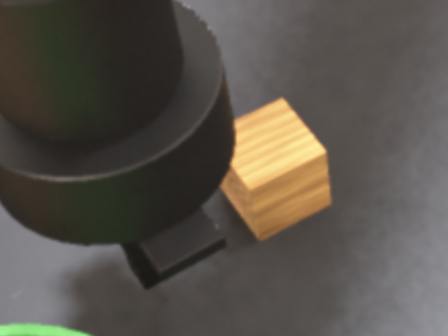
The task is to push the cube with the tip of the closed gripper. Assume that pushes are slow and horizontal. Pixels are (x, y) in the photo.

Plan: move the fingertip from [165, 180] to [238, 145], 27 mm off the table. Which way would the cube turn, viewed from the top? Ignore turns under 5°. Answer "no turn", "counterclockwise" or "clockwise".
clockwise
